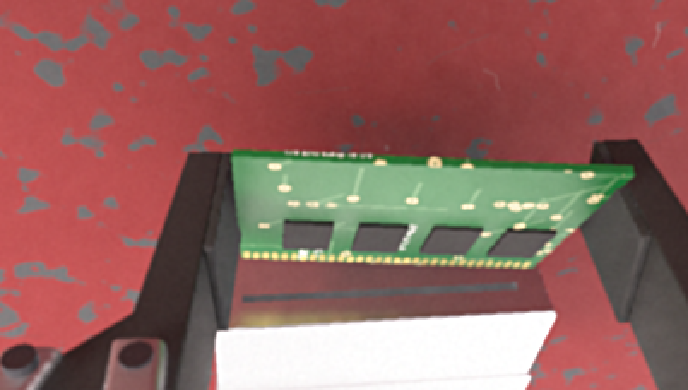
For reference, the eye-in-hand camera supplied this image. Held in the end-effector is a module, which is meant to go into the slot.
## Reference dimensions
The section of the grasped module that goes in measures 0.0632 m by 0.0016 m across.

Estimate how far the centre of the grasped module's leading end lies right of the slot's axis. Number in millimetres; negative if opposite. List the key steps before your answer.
Leading end at (388, 259), slot at (382, 292)
Gap along the axis ≈ 12.3 mm
Pushed straight in, it lands at (381, 292)
Its miss has a component of 0.5 px left
Scale that way ≈ 4.4 px/mm
Offset = 0.5 / 4.4 = 0.1 mm
Answer: -0.1

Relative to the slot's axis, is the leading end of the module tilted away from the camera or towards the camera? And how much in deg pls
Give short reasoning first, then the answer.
If it were straight, the module would be seen about 38° from end-on
It's seen about 20° from end-on
Its rear end leans 38 - 20 = 18° towards the camera, so its leading end points away from the camera
Answer: 18° away

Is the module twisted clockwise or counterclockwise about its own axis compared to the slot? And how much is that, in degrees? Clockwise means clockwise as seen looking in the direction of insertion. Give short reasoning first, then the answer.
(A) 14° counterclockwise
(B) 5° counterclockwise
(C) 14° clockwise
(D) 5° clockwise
Across its leading end, its midline runs from (246, 254) to (526, 264)
Matched to the slot, that would run from (246, 267) to (524, 252)
So it's rolled about 5° clockwise
Answer: D

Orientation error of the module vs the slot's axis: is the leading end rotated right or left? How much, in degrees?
5° left
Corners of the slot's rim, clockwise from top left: (245, 295), (512, 282), (514, 289), (245, 302)
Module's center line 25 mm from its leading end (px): (407, 219)
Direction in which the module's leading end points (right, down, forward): [-0.07, 0.38, 0.92]
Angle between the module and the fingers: 60°
